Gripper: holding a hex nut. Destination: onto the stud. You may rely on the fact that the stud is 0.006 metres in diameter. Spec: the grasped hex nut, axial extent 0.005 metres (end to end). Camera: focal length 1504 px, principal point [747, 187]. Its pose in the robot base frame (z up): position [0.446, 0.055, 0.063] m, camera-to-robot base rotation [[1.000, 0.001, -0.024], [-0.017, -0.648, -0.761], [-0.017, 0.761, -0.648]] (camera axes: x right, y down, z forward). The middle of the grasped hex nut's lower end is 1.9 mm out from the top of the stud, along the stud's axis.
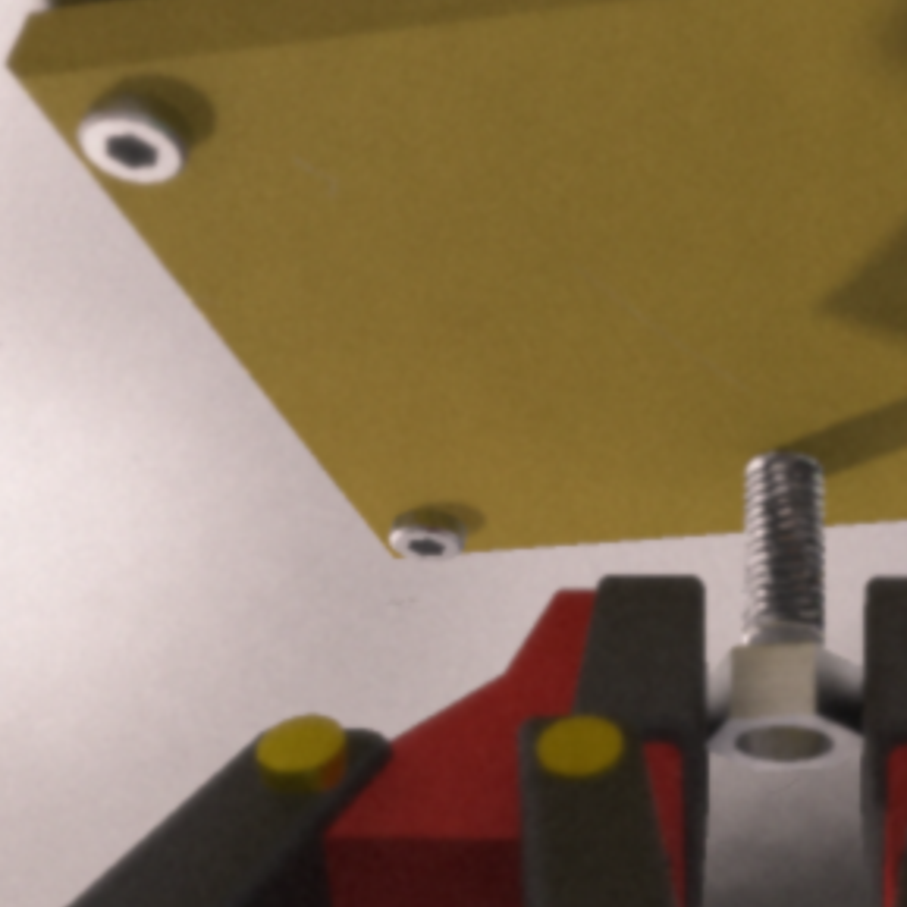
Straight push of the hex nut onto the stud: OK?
Yes. It's lined up and straight, so guide it straight on.
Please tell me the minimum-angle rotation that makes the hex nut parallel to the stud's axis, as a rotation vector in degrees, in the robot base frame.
[0, 0, 0]
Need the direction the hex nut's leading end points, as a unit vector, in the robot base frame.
[0.00, 0.00, -1.00]
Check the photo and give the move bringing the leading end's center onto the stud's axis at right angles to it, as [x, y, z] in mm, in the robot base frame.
[0.0, 0.0, 0.0]
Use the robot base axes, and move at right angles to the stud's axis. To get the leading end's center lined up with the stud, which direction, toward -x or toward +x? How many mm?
0 mm
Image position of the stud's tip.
[784, 644]
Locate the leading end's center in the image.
[784, 670]
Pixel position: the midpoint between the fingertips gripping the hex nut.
[784, 692]
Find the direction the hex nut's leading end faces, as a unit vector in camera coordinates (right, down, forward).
[0.02, -0.76, 0.65]
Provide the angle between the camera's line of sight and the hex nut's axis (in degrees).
67.4°
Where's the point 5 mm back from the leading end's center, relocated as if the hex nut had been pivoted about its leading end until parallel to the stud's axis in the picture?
[784, 742]
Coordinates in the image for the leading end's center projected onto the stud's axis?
[784, 670]
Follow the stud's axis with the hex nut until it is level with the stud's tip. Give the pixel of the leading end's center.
[784, 644]
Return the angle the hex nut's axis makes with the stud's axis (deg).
0.0°
